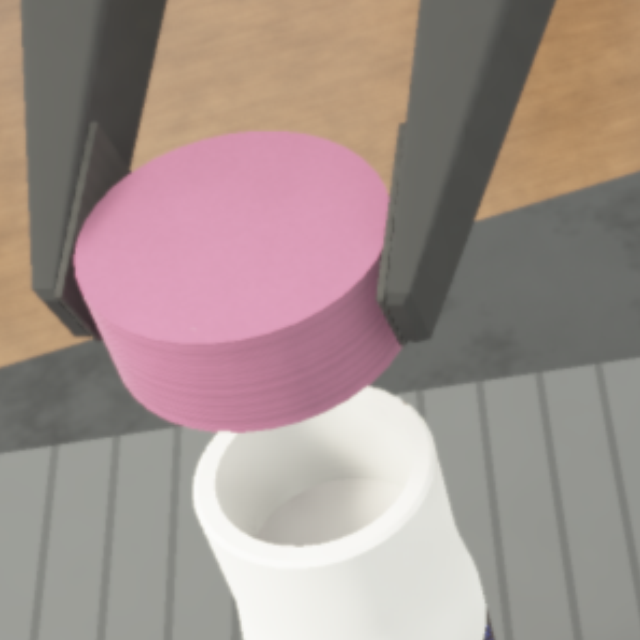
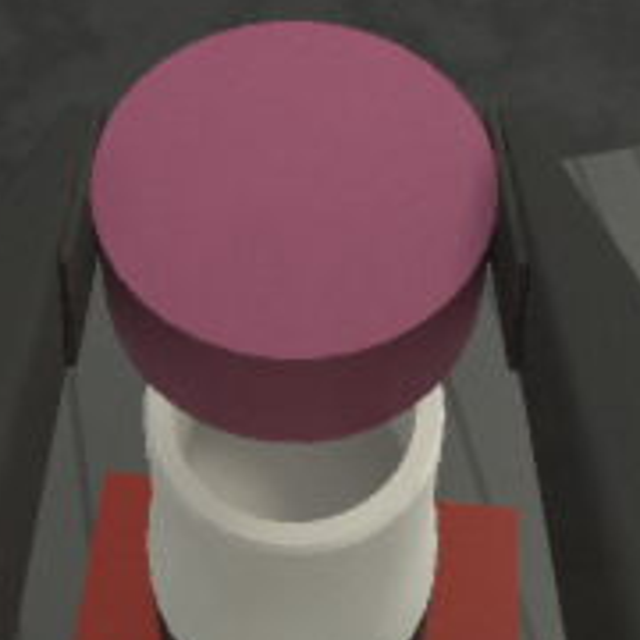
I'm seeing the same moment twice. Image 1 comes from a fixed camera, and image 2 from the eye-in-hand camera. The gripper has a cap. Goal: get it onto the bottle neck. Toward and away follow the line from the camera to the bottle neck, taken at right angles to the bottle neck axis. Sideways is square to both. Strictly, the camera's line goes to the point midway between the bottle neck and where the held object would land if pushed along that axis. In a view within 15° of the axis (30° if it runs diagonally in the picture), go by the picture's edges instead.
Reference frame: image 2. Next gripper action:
It's lined up and straight, so slide it straight on.
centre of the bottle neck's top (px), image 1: (314, 467)
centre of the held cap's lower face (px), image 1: (265, 322)
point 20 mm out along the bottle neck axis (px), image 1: (278, 365)
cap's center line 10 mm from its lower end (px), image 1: (244, 262)
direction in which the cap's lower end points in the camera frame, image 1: [0.05, 0.62, 0.78]
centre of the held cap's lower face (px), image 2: (293, 265)
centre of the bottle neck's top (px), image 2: (293, 400)
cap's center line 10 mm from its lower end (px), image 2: (294, 205)
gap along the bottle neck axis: 27 mm
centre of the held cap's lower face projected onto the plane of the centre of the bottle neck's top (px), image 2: (292, 403)
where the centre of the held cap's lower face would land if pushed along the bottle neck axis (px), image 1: (315, 465)
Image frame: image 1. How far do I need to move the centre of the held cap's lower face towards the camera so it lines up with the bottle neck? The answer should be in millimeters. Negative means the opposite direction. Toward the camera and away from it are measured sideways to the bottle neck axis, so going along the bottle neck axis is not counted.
0
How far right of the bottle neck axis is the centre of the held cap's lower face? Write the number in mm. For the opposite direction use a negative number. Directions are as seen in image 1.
0
